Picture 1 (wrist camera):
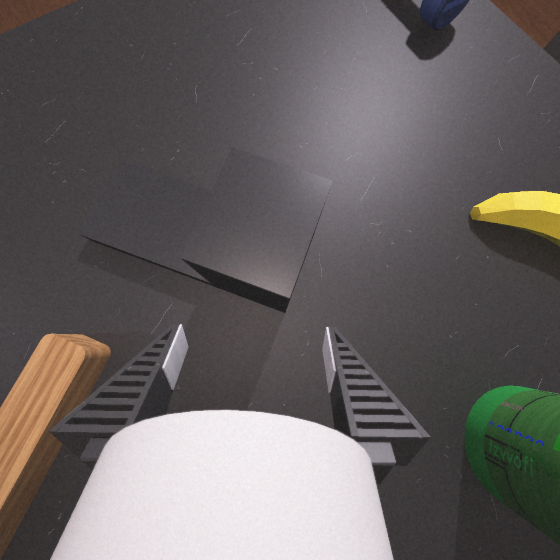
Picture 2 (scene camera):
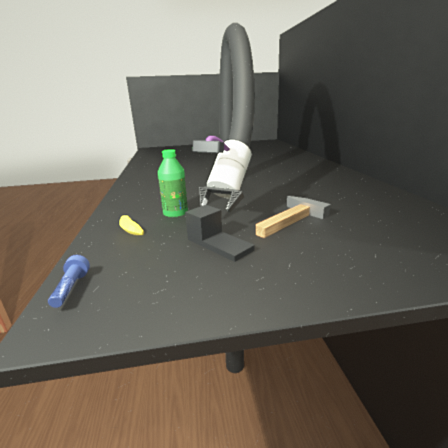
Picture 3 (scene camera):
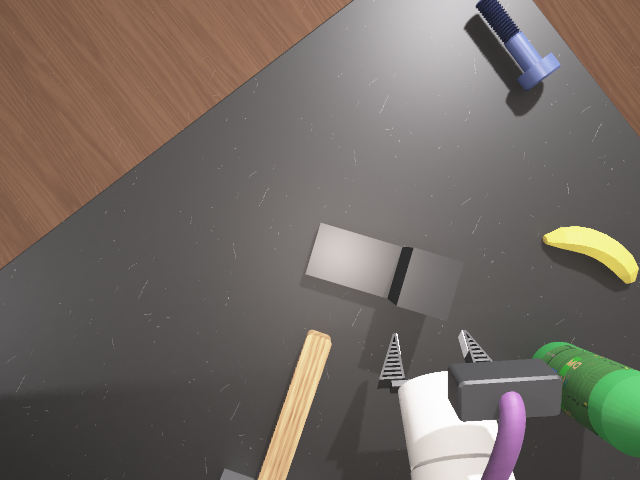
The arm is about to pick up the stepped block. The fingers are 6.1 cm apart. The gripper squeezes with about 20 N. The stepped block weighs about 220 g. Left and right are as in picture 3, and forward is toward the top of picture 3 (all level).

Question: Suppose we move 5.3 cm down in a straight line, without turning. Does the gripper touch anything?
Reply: Yes.
